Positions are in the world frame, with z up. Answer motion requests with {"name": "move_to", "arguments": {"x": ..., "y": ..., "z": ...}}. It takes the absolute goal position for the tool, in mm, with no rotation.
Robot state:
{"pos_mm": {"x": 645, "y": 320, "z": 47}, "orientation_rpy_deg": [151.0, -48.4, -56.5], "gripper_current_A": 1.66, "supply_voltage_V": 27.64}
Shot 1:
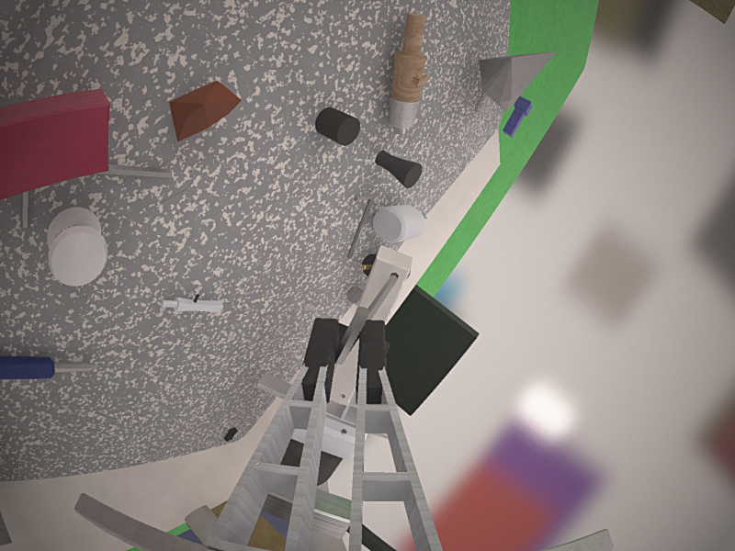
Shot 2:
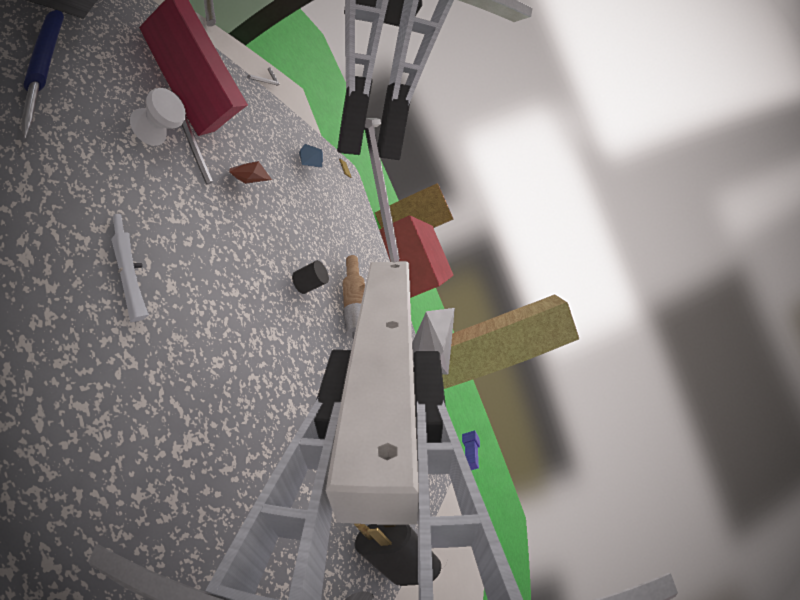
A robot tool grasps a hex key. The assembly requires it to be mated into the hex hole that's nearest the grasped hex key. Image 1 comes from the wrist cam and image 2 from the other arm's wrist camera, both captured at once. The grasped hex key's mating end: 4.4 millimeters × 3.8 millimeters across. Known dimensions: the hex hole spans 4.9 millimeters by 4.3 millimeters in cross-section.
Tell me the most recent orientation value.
[151.0, -48.4, -56.5]

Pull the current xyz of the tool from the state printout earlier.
{"x": 645, "y": 320, "z": 47}
